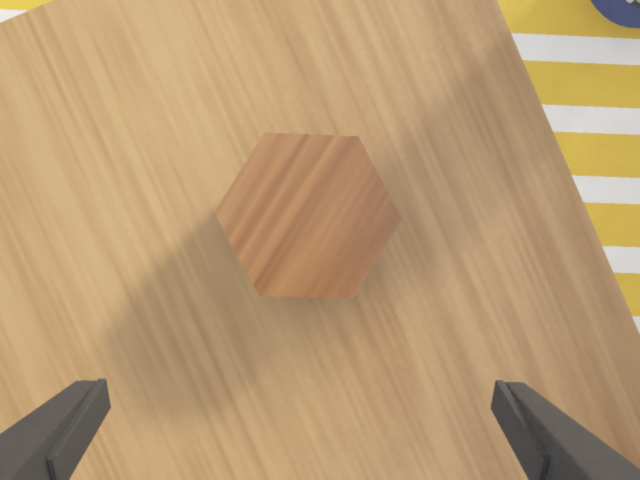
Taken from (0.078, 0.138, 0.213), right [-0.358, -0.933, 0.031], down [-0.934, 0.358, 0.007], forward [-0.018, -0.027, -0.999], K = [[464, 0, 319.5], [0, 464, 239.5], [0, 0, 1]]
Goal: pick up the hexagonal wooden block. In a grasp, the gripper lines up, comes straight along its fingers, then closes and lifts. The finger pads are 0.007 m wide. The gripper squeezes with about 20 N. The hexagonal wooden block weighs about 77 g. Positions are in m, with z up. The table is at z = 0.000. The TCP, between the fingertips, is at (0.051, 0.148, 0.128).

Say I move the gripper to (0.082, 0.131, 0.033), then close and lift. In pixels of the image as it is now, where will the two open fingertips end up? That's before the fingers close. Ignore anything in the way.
(226, 220) and (406, 223)

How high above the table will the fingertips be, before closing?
0.033 m

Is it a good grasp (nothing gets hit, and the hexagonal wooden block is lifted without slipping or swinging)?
No

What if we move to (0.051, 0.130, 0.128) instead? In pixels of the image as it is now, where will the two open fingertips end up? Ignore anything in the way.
(204, 355) and (582, 357)

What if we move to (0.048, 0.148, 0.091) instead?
(175, 355) and (441, 356)
